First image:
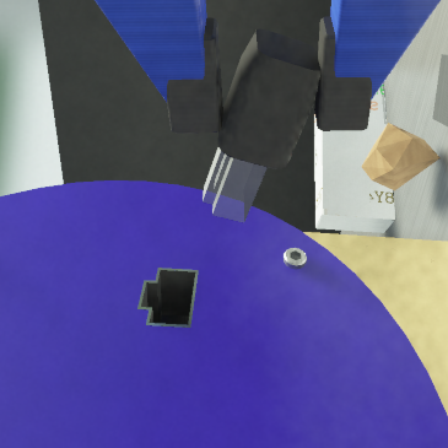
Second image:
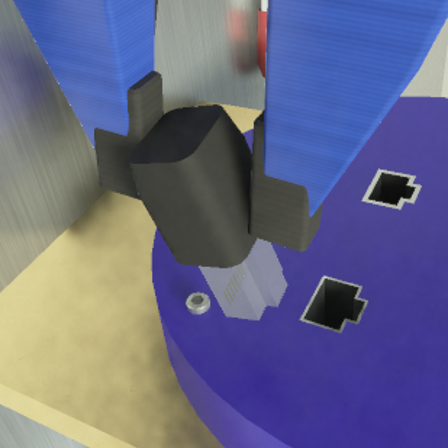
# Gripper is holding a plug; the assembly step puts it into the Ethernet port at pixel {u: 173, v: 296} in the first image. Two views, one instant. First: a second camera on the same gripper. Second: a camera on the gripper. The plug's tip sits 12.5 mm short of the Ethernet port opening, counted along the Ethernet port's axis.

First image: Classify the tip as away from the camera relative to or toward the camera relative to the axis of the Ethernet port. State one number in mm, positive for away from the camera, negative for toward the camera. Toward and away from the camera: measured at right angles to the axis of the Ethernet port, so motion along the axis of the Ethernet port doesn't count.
13.5

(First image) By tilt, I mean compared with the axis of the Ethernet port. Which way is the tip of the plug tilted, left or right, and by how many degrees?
Left, 15 degrees

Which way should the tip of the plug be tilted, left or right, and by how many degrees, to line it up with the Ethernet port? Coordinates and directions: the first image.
Right, 15 degrees

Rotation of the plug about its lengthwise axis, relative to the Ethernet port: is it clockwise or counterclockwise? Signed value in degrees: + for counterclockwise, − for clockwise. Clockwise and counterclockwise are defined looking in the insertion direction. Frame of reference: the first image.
1

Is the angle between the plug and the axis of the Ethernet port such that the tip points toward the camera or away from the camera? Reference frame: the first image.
toward

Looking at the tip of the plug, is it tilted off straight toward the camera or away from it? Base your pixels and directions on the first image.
Toward
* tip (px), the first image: (228, 201)
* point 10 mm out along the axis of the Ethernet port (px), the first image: (173, 262)
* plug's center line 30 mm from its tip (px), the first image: (277, 75)
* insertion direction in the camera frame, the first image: [-0.09, 0.82, 0.56]
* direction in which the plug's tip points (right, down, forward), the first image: [-0.33, 0.84, 0.42]
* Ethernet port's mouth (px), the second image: (331, 303)
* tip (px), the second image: (255, 293)
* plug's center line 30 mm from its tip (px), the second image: (190, 161)
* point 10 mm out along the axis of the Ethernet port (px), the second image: (332, 266)
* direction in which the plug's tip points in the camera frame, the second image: [0.37, 0.75, 0.55]
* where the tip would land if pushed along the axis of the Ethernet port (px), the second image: (259, 340)
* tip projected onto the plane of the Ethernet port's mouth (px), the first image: (225, 243)

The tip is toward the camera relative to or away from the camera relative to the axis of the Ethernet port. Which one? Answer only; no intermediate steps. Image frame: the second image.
toward

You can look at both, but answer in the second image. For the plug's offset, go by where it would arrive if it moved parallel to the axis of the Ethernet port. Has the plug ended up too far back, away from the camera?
No
